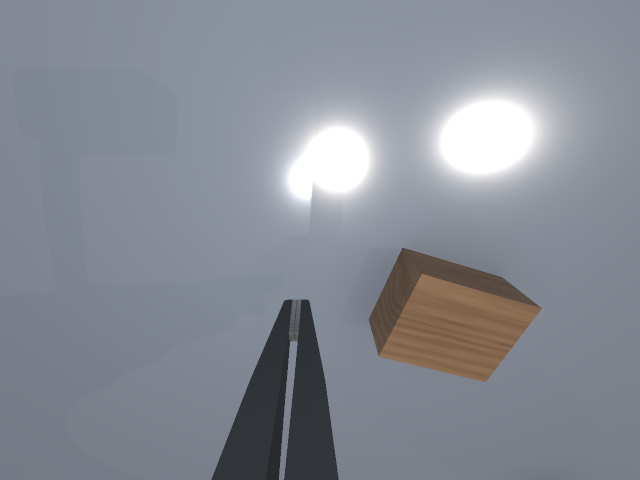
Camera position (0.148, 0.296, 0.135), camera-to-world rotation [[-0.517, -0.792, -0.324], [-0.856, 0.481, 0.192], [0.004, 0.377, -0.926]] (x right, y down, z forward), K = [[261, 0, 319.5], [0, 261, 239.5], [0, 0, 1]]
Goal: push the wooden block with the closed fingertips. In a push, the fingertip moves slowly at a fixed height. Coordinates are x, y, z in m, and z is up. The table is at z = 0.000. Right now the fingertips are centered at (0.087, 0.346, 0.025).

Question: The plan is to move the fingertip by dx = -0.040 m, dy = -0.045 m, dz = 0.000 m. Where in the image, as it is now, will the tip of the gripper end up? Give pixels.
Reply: (411, 320)

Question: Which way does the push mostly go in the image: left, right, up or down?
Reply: right

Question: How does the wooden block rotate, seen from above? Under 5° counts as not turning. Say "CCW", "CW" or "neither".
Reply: neither
